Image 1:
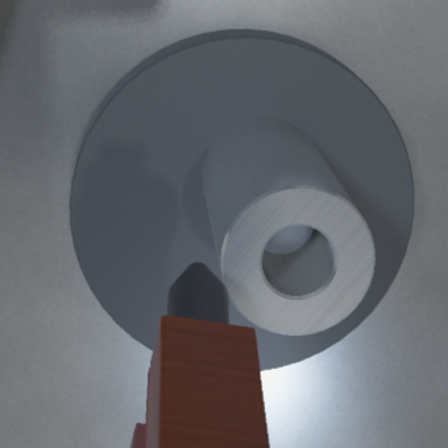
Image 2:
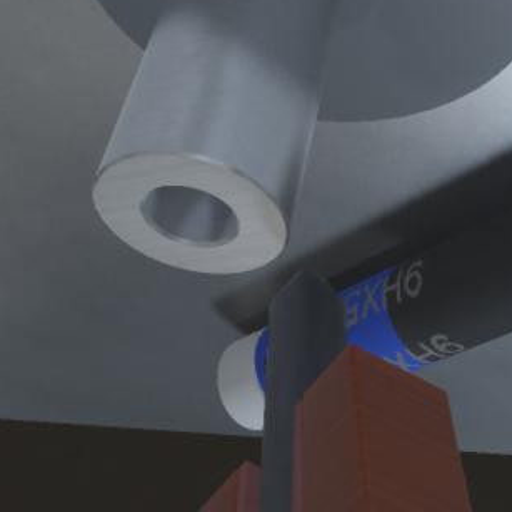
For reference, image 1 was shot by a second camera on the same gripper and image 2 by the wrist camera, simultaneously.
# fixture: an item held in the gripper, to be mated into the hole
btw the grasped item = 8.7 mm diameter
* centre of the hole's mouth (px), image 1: (298, 262)
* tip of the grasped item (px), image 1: (197, 270)
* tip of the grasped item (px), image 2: (308, 279)
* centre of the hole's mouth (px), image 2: (189, 217)
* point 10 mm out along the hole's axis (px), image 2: (165, 294)
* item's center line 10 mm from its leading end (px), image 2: (307, 345)
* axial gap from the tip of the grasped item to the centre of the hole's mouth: 2.0 mm
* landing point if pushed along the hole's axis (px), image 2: (311, 264)
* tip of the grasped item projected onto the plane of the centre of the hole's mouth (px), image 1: (196, 264)

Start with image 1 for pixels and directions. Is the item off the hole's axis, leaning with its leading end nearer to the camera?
yes

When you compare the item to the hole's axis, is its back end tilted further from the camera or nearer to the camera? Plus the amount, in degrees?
17 degrees further

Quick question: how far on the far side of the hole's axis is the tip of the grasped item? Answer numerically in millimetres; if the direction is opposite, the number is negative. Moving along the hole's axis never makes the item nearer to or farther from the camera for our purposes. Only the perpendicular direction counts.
-4.2

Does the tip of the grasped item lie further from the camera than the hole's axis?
no

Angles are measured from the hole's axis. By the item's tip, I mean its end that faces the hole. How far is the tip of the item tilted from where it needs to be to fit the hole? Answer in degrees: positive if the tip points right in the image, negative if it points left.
+8°

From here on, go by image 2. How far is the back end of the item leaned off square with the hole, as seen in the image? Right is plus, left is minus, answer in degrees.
7°

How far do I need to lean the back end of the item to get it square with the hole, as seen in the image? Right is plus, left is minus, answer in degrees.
-7°
